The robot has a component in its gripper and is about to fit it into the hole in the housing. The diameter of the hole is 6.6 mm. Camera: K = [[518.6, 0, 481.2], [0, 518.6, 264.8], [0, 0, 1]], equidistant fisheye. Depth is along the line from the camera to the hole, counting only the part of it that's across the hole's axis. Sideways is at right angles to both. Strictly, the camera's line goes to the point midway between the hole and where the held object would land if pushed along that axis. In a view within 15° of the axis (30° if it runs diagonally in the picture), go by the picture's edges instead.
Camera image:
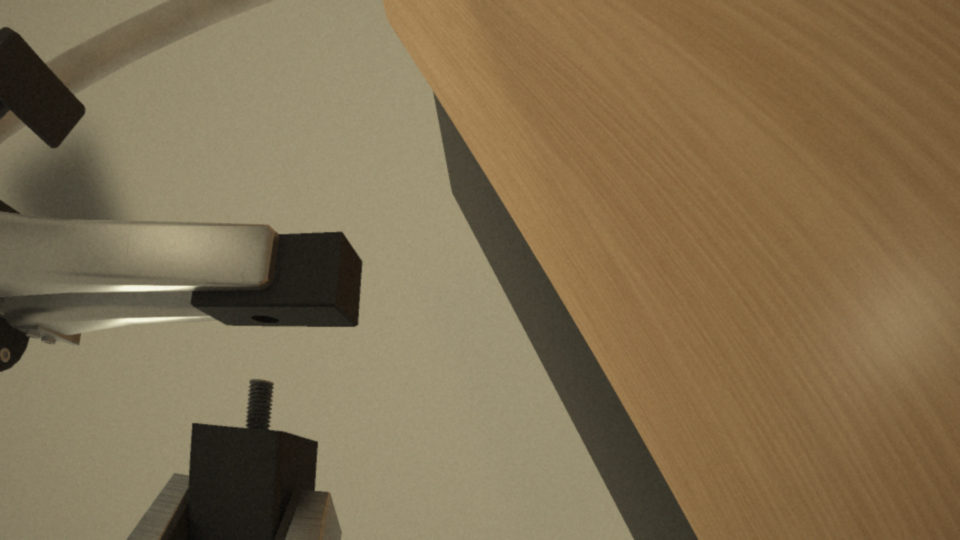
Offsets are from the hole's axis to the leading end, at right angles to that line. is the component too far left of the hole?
no

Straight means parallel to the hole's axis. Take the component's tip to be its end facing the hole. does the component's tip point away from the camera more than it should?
yes

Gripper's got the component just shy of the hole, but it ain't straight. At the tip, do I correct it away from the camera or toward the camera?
Toward

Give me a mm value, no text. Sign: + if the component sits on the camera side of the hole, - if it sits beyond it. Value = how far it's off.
-3.6
